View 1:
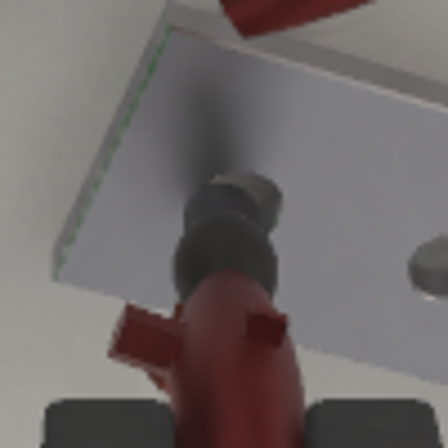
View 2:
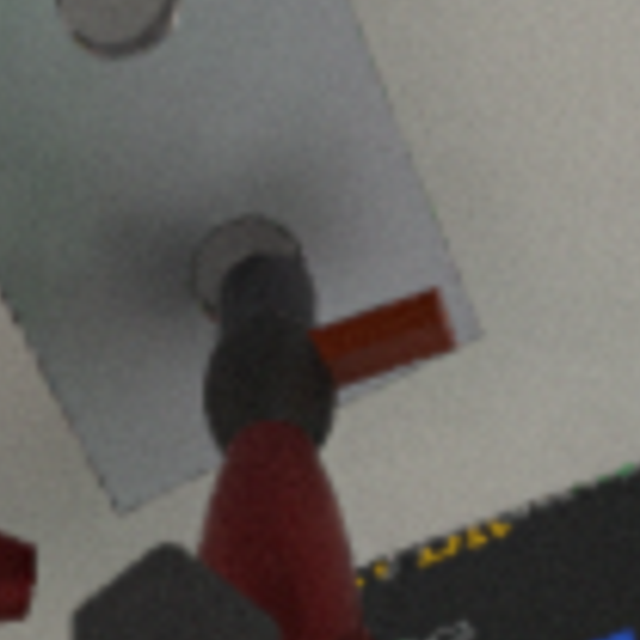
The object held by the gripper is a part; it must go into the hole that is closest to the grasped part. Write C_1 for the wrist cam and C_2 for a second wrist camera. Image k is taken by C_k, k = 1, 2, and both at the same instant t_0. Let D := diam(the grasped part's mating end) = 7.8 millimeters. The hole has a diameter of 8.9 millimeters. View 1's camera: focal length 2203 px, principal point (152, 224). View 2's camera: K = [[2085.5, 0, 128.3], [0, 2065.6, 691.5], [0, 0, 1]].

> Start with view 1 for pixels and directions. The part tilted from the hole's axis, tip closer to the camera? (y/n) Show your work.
If it were straight, the part would be seen about 39° from end-on
It's seen about 21° from end-on
Its rear end leans 39 - 21 = 18° closer to the camera, so its tip points farther from the camera
=> no
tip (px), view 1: (220, 217)
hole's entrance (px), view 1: (237, 208)
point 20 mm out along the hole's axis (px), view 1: (251, 339)
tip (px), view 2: (266, 291)
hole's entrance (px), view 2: (247, 274)
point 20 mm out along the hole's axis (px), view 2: (305, 360)
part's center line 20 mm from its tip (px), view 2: (270, 441)
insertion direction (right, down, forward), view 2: [-0.16, -0.49, 0.86]
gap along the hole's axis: 1.3 mm
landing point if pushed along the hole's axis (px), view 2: (263, 286)
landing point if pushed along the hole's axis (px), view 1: (220, 209)
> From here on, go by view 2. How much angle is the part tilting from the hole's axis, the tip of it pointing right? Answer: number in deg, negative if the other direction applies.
11
